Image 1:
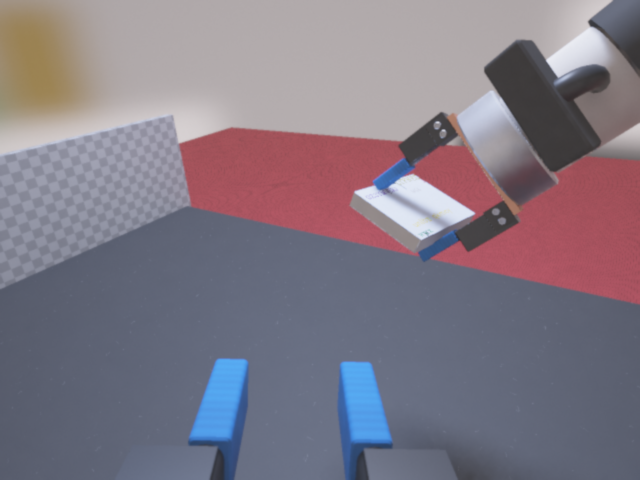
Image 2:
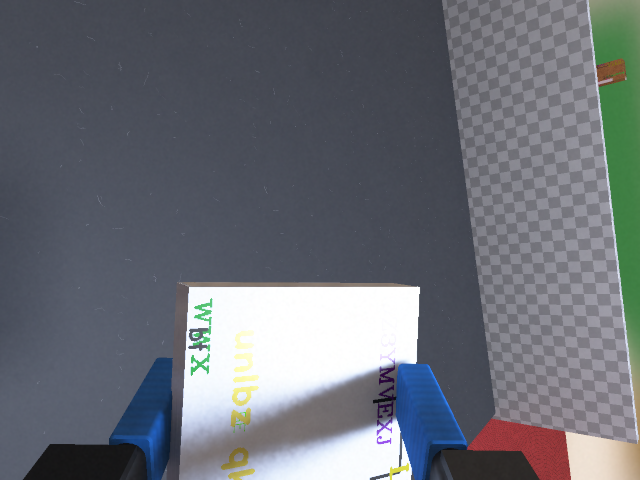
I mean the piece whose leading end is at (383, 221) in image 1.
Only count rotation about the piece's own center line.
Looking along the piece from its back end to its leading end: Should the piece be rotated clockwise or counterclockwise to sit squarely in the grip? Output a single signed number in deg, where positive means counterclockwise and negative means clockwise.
26.3
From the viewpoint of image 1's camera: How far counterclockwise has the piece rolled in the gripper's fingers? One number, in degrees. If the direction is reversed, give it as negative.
26.3
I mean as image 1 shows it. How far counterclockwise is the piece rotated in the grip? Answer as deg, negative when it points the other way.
26.3
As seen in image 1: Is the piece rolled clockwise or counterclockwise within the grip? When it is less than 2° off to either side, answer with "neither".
Counterclockwise
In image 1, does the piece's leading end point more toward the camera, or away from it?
Toward
